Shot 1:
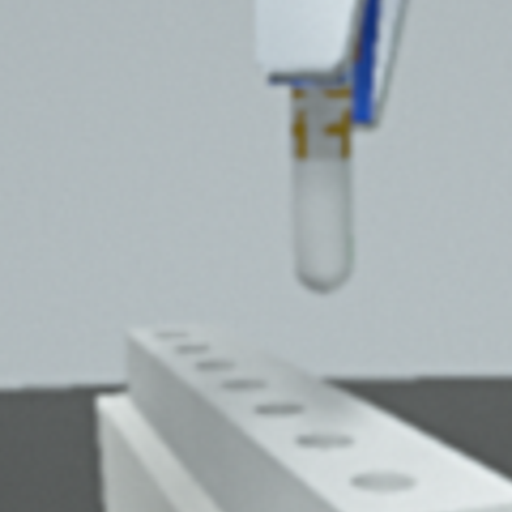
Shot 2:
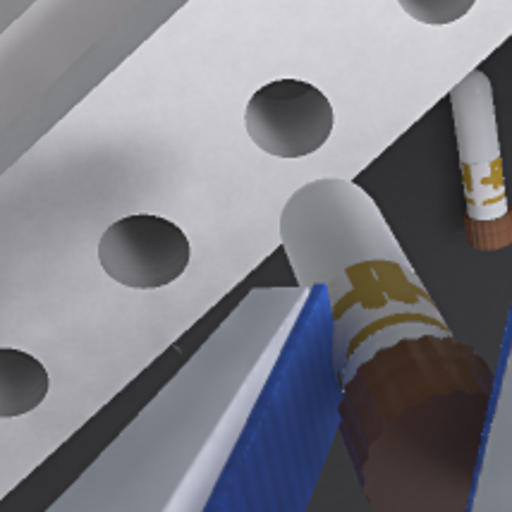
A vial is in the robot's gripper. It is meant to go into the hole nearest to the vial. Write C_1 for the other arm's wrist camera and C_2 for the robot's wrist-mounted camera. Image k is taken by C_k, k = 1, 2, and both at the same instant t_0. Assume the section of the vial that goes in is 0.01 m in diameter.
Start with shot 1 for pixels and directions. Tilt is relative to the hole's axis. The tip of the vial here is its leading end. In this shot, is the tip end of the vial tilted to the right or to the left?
It's tilted to the right.
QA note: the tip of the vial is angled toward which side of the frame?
Right
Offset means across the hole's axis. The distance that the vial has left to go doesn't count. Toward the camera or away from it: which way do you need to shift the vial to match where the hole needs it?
Away
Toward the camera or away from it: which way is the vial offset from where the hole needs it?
Toward
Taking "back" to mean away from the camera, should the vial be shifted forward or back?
back
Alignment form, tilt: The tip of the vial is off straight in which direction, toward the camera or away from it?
The tip is off straight by 7° away from the camera.
